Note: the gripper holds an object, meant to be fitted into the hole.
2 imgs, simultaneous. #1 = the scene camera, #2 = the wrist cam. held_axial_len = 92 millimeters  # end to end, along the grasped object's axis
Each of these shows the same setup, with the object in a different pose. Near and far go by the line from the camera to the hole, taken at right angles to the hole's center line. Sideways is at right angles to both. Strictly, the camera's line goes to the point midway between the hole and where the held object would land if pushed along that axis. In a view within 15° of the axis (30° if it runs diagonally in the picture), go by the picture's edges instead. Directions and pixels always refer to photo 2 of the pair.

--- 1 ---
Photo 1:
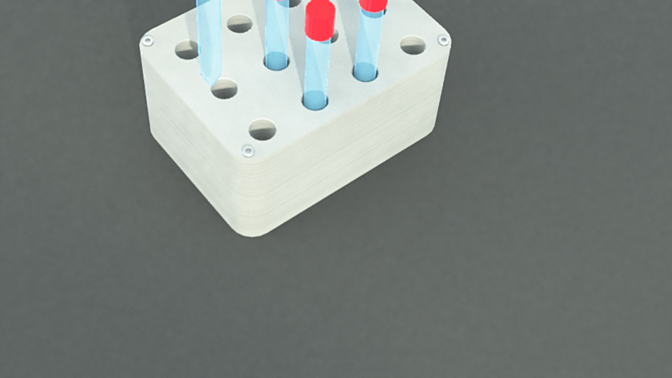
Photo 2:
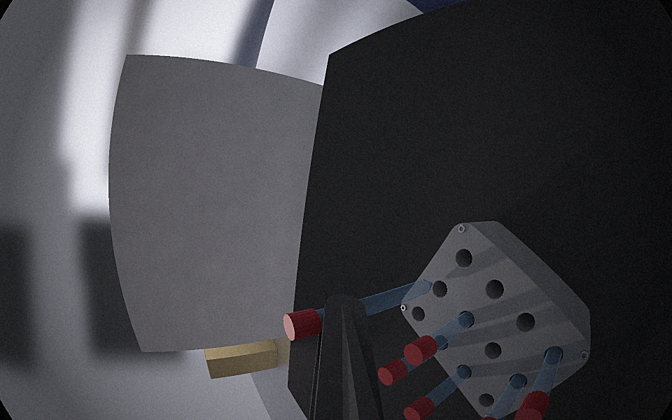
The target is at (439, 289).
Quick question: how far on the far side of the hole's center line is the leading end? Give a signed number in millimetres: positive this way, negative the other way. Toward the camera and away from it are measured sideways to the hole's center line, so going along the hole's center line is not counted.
1.2
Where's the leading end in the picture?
(431, 283)
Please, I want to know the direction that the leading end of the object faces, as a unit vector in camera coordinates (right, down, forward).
[0.83, 0.00, 0.56]
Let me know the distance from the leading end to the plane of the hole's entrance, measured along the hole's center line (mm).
5.0 mm

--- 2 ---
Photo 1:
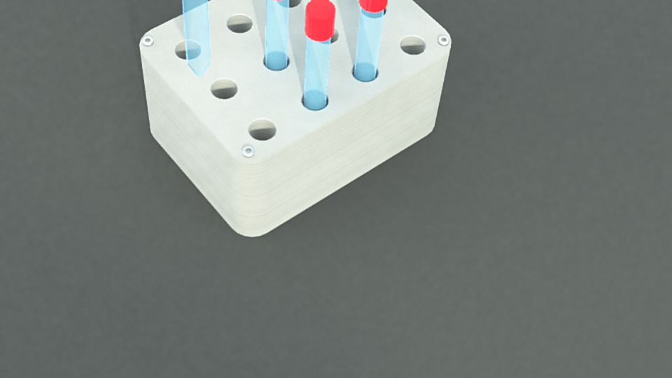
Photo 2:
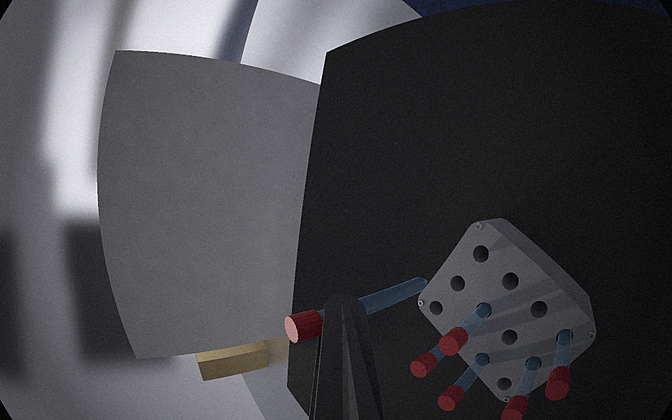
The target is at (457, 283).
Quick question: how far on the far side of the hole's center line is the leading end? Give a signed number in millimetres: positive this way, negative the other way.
8.4
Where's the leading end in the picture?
(426, 281)
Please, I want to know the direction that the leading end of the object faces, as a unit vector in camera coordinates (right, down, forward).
[0.79, -0.01, 0.61]
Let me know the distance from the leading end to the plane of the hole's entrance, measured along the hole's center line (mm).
20.4 mm
